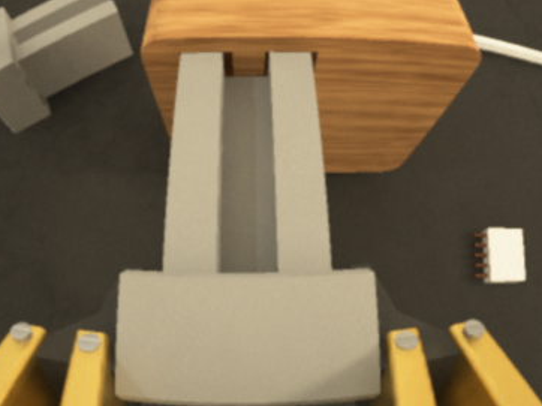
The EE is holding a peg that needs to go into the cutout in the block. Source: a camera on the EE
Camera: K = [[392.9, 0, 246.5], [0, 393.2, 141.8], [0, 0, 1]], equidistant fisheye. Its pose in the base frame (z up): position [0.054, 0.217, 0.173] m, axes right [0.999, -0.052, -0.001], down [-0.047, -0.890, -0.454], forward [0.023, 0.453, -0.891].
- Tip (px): (246, 89)
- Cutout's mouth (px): (248, 90)
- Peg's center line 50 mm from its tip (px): (247, 259)
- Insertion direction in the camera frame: [-0.01, -0.89, 0.45]
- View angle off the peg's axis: 55°
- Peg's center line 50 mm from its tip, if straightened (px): (247, 259)
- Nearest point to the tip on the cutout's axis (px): (248, 96)
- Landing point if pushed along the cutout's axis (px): (246, 82)
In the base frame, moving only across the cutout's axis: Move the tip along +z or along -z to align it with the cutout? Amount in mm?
-z, 4.2 mm
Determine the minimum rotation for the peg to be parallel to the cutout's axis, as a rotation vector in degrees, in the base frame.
[0, 0, 0]
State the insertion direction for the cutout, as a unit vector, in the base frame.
[0.05, 1.00, 0.00]
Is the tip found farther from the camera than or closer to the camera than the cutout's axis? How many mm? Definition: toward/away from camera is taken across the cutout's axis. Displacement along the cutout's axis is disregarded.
Closer, 4.2 mm
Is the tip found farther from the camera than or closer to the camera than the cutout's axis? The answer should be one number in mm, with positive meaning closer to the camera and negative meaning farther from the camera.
4.2
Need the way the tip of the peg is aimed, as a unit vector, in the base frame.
[0.05, 1.00, 0.00]
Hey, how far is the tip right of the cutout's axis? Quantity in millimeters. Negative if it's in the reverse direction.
-0.8
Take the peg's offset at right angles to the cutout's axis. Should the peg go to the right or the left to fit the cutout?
It should go to the right.
